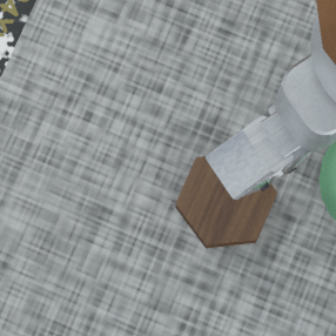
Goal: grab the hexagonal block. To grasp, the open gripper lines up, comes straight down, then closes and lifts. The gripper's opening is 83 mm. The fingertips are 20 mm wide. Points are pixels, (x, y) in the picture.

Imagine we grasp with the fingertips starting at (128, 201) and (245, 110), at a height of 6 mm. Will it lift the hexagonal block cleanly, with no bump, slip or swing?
No.
